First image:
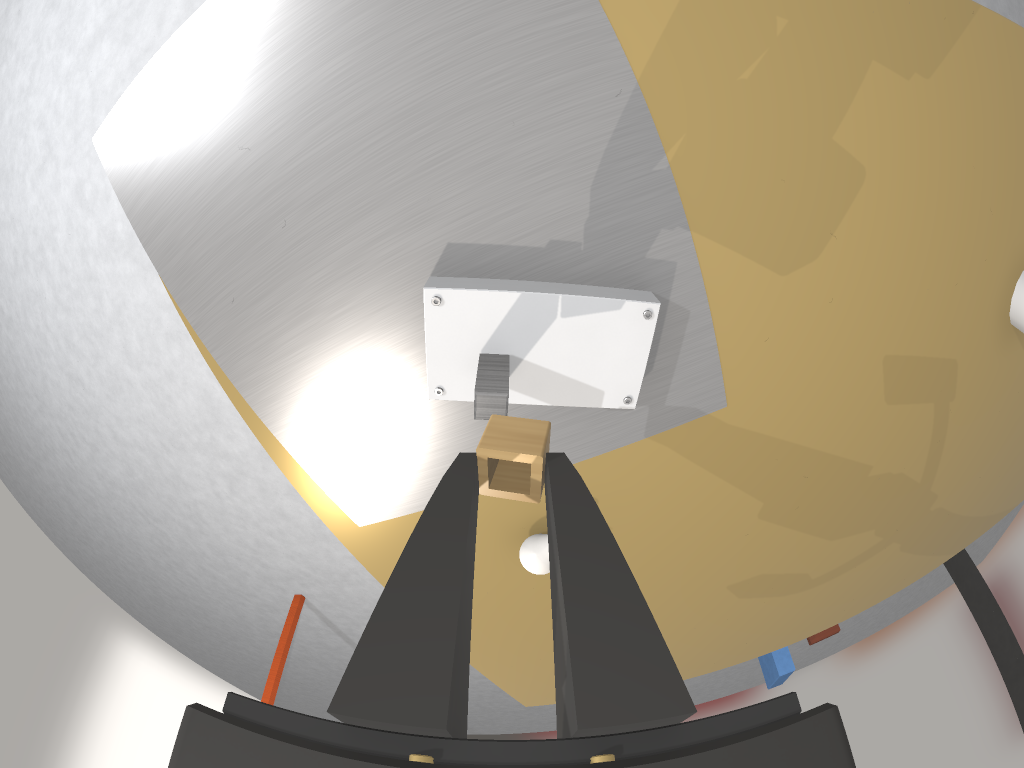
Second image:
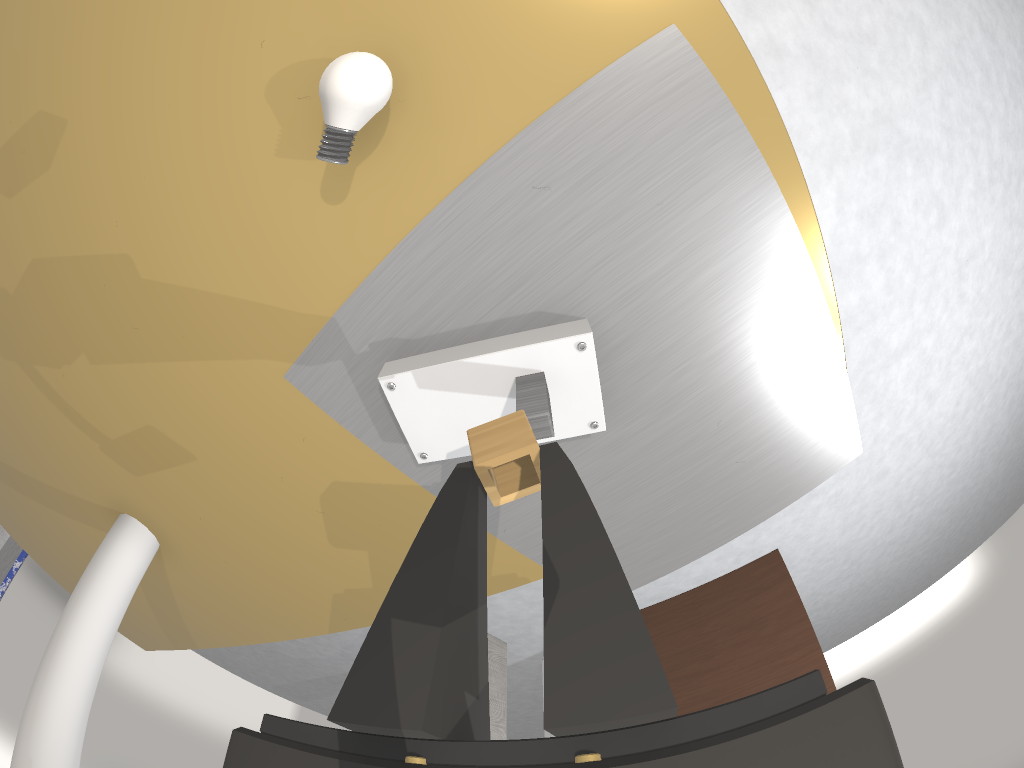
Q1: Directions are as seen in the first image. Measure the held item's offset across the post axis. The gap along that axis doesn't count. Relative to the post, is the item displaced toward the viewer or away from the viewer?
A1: Away from the viewer
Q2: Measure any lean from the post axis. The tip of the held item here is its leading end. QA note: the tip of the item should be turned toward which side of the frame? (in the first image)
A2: Left
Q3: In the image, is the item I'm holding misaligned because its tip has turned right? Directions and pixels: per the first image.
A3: Yes
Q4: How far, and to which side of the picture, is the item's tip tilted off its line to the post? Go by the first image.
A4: 12.0° to the right
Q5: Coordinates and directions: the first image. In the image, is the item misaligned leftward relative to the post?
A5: No
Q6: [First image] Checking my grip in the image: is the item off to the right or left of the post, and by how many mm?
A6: Right, 11.2 mm
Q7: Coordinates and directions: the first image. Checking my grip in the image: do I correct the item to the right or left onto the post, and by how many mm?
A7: Left, 11.2 mm
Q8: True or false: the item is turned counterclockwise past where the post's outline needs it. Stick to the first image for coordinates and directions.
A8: True
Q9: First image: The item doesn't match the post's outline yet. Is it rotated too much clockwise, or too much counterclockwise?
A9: It's rotated too much counterclockwise.
